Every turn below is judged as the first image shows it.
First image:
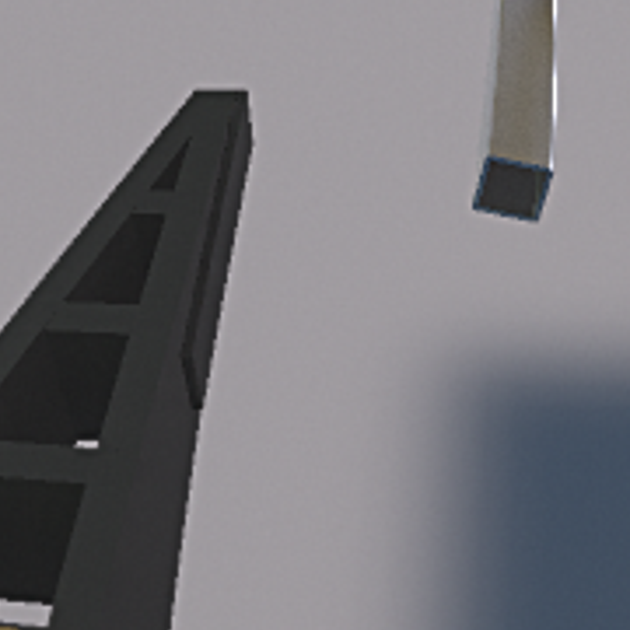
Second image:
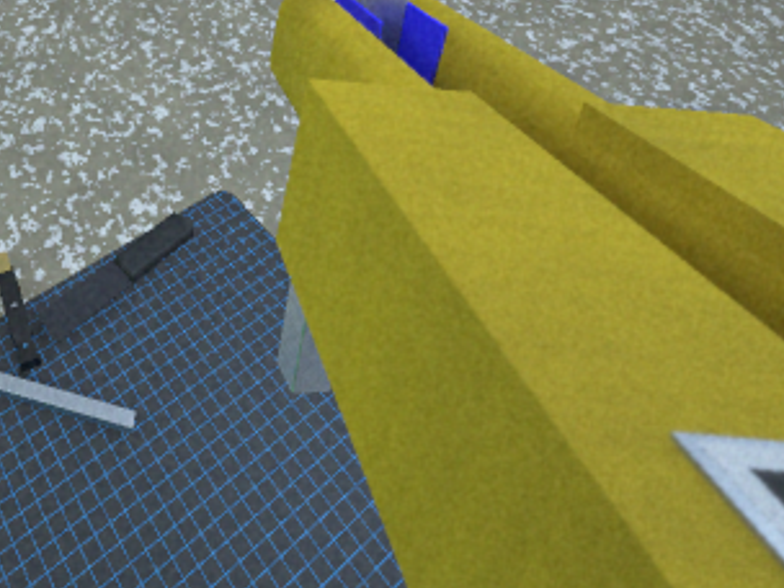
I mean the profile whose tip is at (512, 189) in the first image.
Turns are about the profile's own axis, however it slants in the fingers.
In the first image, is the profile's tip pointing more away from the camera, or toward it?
toward
